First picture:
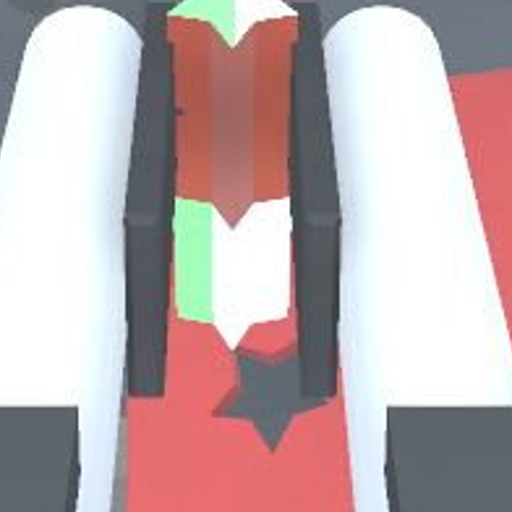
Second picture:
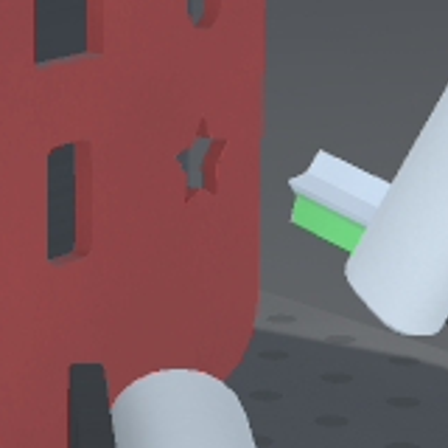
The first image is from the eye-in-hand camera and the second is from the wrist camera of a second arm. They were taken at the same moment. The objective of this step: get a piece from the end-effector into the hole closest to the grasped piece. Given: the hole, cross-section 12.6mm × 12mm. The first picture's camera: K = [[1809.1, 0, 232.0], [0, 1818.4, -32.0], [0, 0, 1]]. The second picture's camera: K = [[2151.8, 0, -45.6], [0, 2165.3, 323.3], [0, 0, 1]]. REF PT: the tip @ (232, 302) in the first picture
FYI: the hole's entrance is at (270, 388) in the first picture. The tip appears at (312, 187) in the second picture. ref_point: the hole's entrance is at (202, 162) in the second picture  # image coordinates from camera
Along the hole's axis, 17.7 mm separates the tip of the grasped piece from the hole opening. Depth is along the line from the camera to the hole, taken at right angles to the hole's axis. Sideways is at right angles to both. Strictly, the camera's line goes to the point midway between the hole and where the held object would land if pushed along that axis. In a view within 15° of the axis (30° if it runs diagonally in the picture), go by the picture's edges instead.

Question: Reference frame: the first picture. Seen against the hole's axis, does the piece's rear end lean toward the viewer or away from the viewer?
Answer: away
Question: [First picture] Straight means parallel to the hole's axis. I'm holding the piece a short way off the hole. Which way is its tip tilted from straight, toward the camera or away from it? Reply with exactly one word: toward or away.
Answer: toward
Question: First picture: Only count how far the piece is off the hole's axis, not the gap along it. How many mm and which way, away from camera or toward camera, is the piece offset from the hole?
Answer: 1 mm away from the camera.
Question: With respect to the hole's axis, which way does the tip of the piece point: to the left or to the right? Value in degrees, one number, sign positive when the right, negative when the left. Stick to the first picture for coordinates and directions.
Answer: -15.6
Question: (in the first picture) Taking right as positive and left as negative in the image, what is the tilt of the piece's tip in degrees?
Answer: -15.6°
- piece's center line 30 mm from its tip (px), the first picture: (232, 75)
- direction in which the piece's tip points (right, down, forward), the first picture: [0.00, 0.73, 0.68]
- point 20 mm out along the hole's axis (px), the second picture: (328, 182)
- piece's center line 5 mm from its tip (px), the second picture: (339, 200)
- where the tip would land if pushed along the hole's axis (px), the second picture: (202, 169)
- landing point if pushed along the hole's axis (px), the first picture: (270, 378)
